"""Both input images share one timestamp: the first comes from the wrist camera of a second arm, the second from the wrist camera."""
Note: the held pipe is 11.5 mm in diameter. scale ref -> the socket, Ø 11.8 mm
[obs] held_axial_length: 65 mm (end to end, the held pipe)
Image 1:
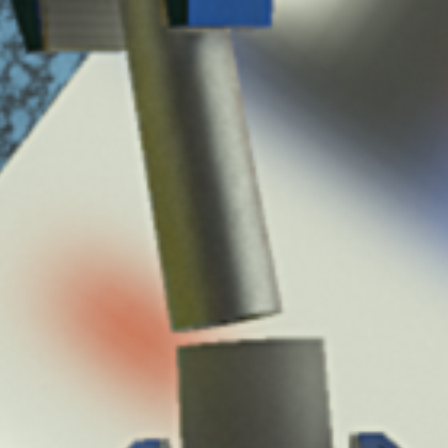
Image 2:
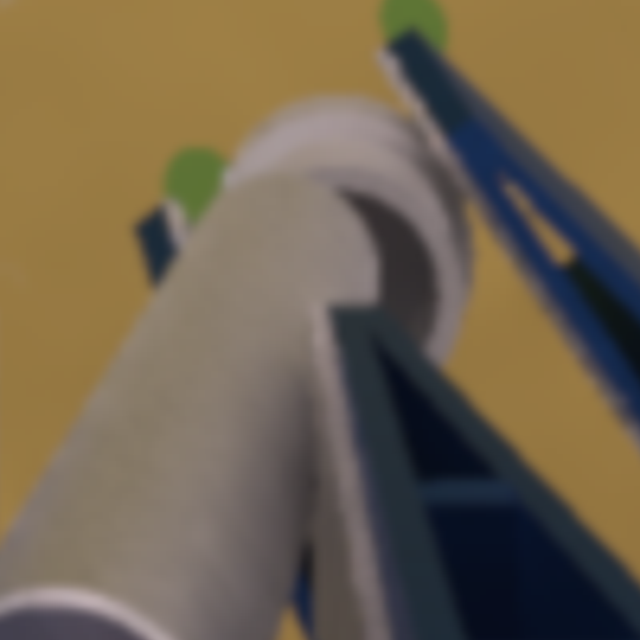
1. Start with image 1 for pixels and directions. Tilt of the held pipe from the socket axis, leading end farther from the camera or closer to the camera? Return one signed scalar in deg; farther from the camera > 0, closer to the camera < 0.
-0.2
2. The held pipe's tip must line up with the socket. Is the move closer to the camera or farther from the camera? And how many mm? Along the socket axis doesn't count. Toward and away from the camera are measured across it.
Closer, 3.2 mm
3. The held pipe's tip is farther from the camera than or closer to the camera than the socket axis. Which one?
Farther
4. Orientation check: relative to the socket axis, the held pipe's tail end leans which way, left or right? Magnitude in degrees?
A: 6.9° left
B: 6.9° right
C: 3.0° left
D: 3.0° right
A
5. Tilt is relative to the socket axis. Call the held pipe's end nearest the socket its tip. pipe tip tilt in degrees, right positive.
6.9
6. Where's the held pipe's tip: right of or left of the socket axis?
Left
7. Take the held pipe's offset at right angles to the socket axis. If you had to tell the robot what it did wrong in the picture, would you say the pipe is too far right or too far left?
I'd say it's too far left.
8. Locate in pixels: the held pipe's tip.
(227,322)
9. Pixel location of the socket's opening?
(250,342)
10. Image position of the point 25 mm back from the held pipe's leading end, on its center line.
(185,85)
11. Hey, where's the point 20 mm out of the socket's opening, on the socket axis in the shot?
(236,141)
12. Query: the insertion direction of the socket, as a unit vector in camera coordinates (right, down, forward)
[0.06, 0.94, -0.34]
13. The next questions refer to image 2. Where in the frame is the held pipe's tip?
(282,272)
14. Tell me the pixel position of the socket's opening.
(343,290)
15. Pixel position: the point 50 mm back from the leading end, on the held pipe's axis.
(139,596)
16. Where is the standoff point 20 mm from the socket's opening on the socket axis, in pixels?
(345,367)
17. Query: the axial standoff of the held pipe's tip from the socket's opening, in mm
2.3 mm
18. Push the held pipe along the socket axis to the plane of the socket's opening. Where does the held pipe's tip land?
(283,265)
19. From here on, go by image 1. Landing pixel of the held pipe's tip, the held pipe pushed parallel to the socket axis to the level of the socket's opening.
(228,345)
